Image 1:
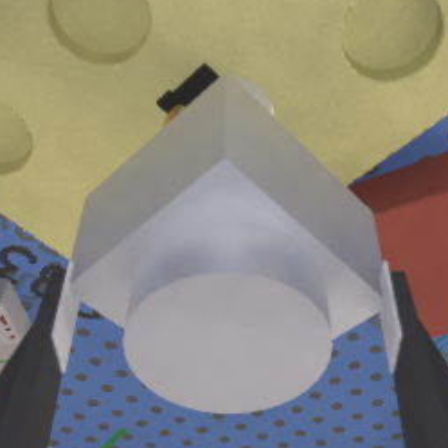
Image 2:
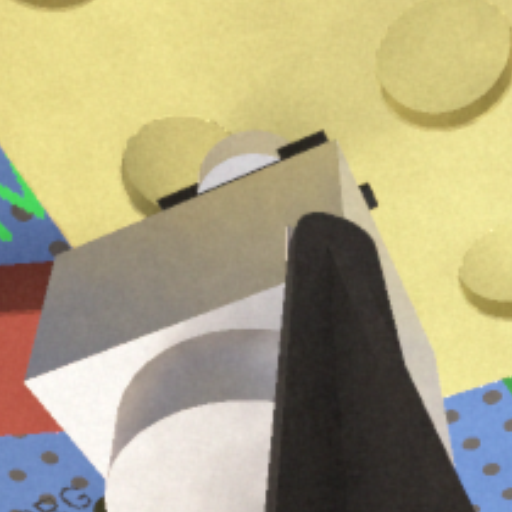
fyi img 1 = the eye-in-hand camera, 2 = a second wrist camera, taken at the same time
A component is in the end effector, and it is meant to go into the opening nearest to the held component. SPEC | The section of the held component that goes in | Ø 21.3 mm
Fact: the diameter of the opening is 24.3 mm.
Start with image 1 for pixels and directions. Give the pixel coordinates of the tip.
(231, 112)
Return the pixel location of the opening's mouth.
(246, 152)
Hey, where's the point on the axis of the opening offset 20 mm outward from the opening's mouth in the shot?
(247, 196)
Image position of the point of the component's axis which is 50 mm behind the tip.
(229, 235)
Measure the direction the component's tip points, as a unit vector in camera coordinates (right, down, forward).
[0.00, -0.71, 0.71]
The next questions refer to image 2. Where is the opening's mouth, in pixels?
(185, 176)
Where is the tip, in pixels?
(255, 179)
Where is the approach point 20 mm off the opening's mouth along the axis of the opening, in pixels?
(178, 236)
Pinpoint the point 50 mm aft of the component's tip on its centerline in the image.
(252, 349)
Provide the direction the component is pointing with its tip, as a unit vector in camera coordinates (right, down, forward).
[0.00, -0.71, 0.71]
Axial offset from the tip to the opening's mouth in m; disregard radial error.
0.0007 m
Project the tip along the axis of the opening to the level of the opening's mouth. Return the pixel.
(255, 177)
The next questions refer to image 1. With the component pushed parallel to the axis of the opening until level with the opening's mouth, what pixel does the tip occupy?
(231, 111)
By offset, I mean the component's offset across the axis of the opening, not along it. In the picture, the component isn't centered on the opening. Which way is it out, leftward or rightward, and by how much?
Leftward, 4.0 mm
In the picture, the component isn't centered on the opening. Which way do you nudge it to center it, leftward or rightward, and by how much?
Rightward, 4.0 mm
